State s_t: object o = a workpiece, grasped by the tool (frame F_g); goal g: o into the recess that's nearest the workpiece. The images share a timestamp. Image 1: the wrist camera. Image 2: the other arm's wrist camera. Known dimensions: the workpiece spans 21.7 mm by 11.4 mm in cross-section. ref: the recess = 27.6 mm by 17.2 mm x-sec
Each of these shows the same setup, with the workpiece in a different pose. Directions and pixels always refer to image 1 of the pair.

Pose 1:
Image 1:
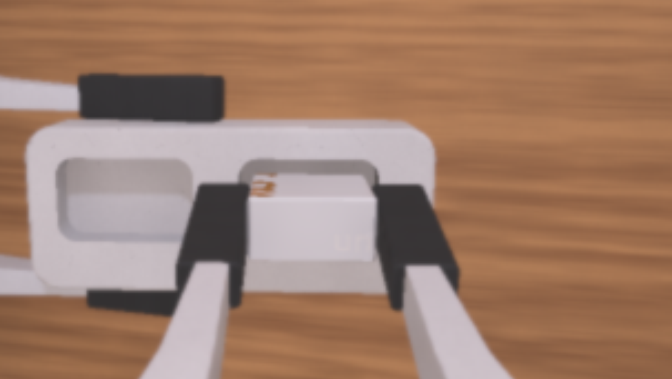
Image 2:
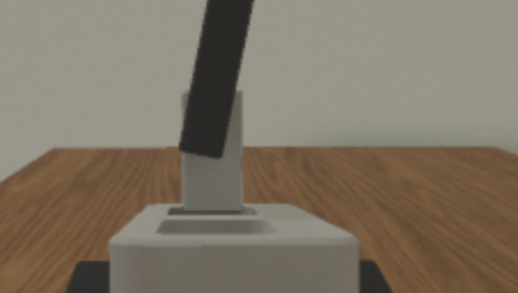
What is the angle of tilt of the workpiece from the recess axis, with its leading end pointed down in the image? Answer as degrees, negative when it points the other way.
0.0
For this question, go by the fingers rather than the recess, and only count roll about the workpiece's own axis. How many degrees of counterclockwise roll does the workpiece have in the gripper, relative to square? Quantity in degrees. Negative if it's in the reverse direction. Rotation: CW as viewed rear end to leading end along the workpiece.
0.0
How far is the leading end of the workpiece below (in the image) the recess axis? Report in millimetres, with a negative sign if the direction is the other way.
0.0
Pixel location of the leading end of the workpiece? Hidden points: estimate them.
[308, 202]

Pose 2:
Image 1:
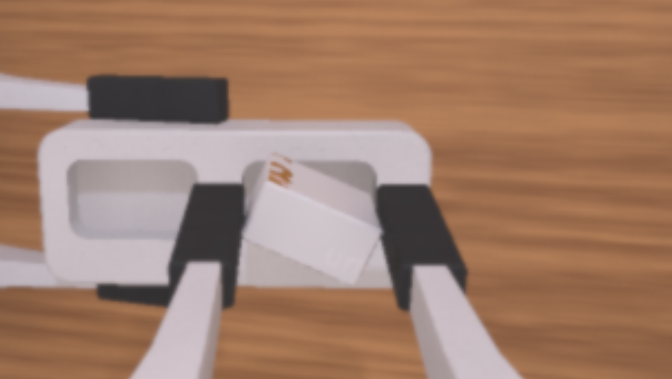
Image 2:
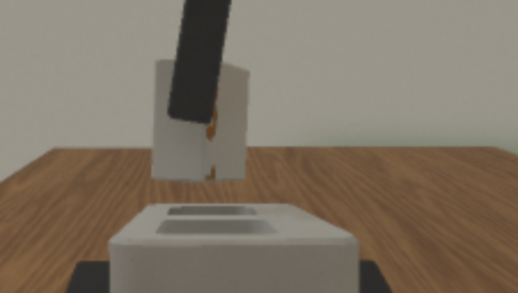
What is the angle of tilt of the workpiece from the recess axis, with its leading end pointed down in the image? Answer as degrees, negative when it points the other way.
-2.2
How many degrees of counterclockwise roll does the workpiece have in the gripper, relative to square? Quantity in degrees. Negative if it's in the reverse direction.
-23.6
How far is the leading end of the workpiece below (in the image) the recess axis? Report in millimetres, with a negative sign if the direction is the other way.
-2.3
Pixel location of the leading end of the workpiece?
[309, 198]

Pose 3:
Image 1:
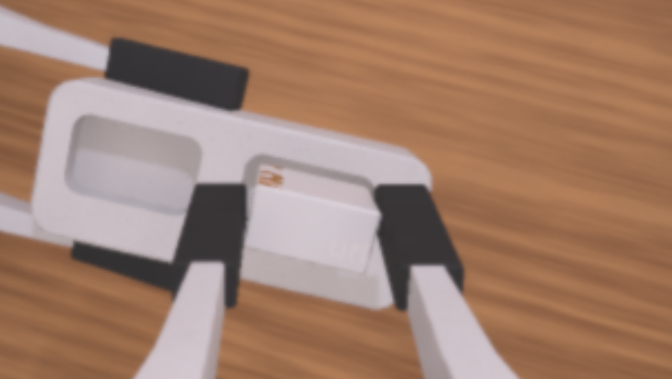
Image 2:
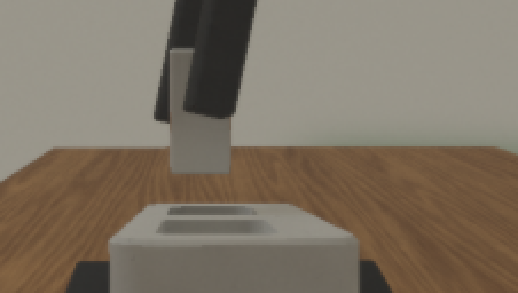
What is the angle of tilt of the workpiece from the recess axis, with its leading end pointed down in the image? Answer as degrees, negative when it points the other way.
0.0
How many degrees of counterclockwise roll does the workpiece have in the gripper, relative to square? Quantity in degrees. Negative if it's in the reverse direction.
-12.7
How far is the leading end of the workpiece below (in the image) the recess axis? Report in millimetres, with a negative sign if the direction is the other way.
-2.2
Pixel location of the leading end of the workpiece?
[307, 202]
